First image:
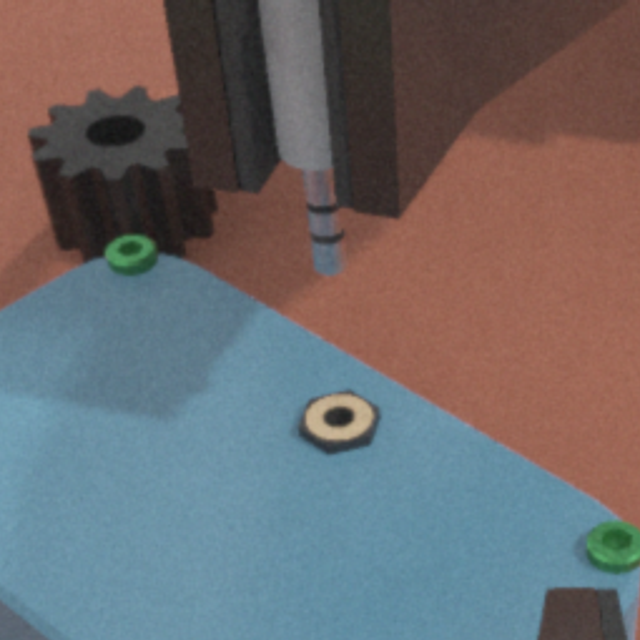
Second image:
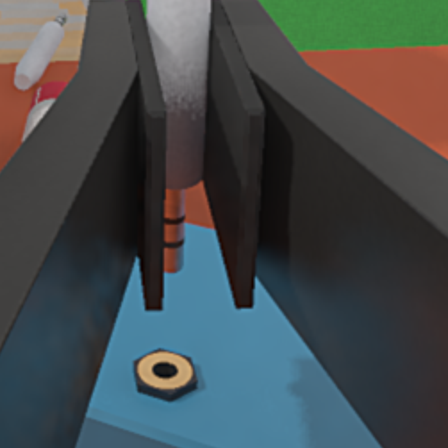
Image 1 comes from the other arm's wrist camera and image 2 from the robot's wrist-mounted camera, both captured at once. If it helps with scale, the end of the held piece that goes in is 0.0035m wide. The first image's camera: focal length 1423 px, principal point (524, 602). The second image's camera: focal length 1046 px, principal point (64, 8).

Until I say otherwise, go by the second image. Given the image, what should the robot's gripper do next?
Shift the held piece 2.5 mm farther from the camera. Then slide it straight in.
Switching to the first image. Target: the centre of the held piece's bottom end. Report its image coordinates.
(331, 268)
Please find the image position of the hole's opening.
(339, 417)
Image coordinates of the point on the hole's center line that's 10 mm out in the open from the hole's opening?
(330, 347)
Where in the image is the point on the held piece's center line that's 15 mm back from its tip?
(316, 139)
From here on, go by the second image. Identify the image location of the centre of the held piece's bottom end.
(169, 268)
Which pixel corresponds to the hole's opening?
(164, 370)
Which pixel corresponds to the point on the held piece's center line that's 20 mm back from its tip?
(174, 132)
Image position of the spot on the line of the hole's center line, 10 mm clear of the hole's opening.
(166, 310)
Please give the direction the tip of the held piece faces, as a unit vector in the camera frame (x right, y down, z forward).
[0.01, 0.94, 0.35]
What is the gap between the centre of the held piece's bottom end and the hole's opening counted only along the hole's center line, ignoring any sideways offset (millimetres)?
18.4
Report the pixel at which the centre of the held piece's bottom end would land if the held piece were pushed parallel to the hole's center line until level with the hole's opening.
(166, 382)
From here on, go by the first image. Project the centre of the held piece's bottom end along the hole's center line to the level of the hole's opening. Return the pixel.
(346, 402)
